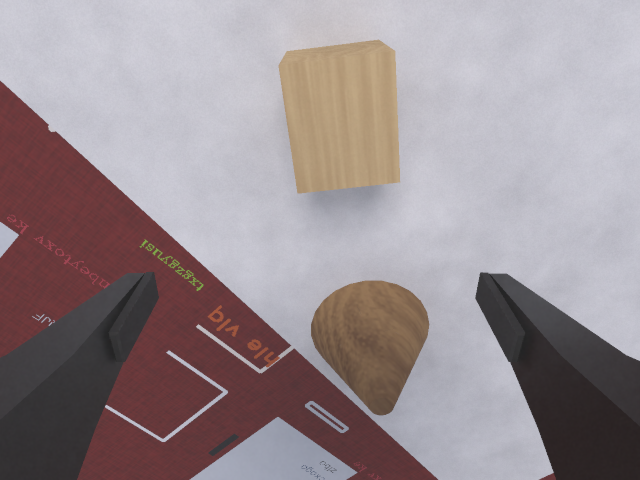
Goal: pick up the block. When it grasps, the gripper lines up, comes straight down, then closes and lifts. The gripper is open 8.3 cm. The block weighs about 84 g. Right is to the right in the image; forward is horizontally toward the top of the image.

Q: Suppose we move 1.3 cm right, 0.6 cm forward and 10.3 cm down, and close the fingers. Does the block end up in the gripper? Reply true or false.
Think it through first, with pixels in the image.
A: Open fingertips: (253, 148) and (438, 149)
Their height above the table: 4.6 cm
Way in: clear.
The fingers overlap it by 0.9 cm from their tips.
Width at the pads: 4.7 cm
Once gripped, the pads press on it about 5° from head-on.
Weight: about 84 g
Center of mass: (340, 112), 1.2 cm horizontally from the middle of where it's gripped
The pads can hold that.
Answer: true
